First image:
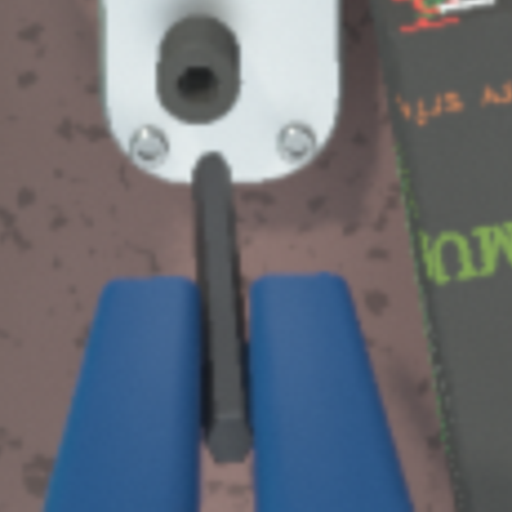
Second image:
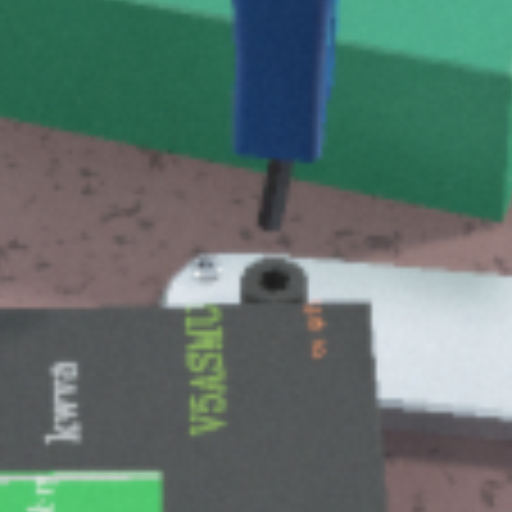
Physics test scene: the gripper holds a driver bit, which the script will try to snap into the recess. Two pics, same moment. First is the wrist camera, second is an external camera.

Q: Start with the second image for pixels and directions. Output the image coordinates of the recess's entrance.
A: [274, 278]
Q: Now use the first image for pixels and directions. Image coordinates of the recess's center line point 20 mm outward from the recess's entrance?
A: [195, 225]
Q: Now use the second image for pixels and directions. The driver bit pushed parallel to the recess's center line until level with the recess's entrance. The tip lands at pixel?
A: [268, 285]
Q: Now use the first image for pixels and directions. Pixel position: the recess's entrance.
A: [198, 86]
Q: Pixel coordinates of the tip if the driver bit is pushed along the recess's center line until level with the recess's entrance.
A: [211, 92]
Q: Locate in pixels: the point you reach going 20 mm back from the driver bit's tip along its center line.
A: [221, 313]
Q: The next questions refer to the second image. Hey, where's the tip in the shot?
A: [269, 223]
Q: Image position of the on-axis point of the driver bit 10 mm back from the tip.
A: [279, 173]
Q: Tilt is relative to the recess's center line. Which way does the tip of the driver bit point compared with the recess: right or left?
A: Left
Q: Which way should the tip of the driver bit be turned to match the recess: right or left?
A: Right
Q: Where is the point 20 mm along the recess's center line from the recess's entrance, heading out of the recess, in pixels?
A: [276, 173]
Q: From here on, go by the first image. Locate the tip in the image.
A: [211, 168]
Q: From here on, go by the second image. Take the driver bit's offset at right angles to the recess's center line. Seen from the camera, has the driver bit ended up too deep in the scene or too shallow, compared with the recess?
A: Too shallow
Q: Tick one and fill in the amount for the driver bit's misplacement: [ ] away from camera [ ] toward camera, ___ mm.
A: Toward camera, 1.3 mm
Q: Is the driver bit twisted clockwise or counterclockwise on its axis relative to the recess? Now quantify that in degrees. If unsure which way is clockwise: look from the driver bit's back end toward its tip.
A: Hard to tell from this view: somewhere between 4.0° clockwise and 27.0° counterclockwise. I'd look again from closer, or from another side.
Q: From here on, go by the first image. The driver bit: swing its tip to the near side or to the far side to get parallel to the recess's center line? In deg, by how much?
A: 6.9° to the near side
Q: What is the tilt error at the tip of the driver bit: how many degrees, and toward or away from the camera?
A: 6.9° away from the camera
